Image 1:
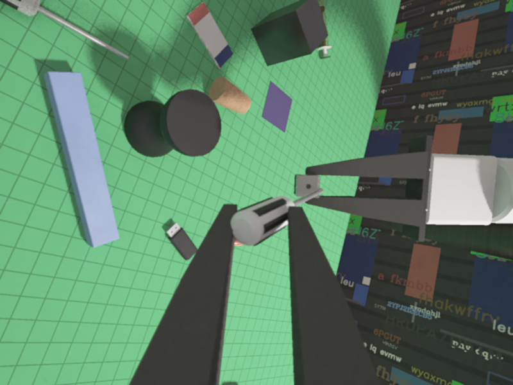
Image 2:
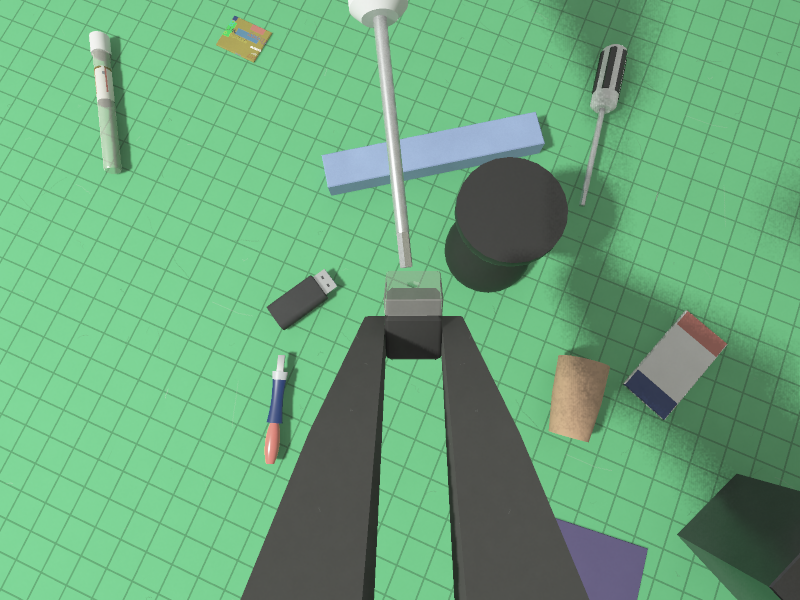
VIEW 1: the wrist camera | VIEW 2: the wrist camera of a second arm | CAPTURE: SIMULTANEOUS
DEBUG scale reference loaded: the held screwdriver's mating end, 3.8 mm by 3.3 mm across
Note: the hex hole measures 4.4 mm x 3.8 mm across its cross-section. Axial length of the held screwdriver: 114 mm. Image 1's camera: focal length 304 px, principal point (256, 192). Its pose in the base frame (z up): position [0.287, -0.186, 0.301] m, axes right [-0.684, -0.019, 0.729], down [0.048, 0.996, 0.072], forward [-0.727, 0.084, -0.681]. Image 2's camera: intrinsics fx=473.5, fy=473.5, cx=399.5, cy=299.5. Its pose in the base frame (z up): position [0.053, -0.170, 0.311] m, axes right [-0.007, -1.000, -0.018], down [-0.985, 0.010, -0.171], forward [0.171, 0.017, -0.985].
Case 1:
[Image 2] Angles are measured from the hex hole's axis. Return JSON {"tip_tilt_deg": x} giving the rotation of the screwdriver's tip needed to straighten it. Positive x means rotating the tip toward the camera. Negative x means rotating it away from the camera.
{"tip_tilt_deg": -28}
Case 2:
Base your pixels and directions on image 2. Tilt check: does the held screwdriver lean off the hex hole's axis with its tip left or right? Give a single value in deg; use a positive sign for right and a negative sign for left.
6
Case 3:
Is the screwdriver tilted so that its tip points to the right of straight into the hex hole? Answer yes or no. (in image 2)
yes
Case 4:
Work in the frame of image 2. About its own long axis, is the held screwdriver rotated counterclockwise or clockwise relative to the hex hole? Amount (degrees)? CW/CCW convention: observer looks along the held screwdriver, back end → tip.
Hard to tell from this view: probably between 13 degrees clockwise and 22 degrees counterclockwise. A closer look or another angle would help.
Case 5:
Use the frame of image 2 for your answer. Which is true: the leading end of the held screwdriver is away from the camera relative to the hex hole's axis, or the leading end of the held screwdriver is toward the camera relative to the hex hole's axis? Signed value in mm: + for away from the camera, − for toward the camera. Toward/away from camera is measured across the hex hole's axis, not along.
-8.3
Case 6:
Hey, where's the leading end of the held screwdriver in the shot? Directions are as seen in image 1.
(321, 190)
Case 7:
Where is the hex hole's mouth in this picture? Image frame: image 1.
(308, 186)
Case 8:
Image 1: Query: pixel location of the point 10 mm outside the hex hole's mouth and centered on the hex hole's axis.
(310, 187)
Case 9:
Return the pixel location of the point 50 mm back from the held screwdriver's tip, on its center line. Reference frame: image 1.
(296, 202)
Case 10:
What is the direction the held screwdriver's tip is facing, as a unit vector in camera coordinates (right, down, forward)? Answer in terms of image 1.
[0.49, -0.16, 0.86]
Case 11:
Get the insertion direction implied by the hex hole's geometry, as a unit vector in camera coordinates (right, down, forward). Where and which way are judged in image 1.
[0.03, -0.08, 1.00]
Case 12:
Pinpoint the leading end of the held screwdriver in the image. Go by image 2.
(406, 267)
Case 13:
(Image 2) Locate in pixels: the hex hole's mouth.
(413, 284)
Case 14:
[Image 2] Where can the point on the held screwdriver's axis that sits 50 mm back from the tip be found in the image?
(387, 88)
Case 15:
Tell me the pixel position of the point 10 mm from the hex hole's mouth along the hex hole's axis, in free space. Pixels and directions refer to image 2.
(413, 255)
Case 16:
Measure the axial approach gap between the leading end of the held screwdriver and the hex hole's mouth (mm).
10.3 mm
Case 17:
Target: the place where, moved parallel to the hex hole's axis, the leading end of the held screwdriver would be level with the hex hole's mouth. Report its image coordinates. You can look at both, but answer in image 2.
(406, 298)
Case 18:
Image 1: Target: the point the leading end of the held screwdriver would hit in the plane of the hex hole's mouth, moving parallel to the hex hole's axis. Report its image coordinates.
(318, 189)
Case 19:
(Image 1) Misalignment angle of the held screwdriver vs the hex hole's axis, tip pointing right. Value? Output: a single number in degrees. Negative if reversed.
28
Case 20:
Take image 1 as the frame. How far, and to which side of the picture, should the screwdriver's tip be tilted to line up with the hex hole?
28° to the left
